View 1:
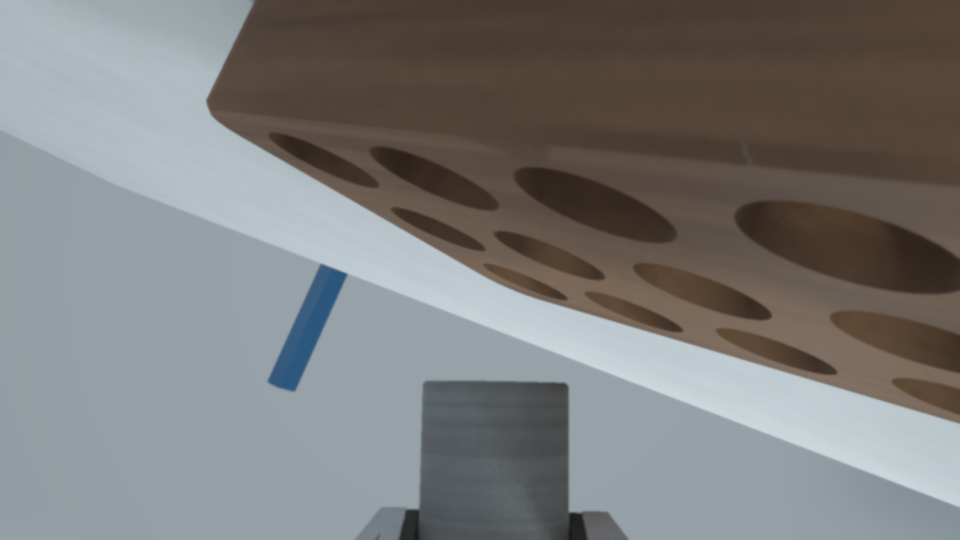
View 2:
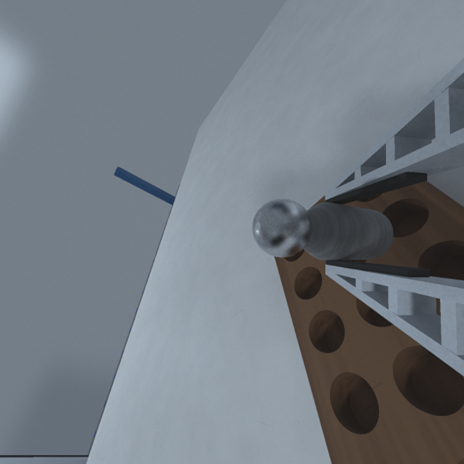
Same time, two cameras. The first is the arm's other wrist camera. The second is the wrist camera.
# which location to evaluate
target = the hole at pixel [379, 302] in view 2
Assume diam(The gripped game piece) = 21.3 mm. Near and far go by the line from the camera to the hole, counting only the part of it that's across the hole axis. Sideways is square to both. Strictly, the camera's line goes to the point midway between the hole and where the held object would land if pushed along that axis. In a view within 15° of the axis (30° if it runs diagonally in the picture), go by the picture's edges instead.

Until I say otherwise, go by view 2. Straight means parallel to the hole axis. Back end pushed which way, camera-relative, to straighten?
Away from the camera.

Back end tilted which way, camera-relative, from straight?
Toward the camera.

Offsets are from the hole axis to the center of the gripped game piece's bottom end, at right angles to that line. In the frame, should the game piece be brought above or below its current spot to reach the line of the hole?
Below

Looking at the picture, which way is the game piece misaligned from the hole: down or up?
Up

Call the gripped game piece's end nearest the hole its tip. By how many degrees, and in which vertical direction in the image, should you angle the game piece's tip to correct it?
19° down

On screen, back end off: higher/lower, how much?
Lower, 19°

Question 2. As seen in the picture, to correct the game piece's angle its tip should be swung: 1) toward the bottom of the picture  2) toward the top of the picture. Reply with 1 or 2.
1
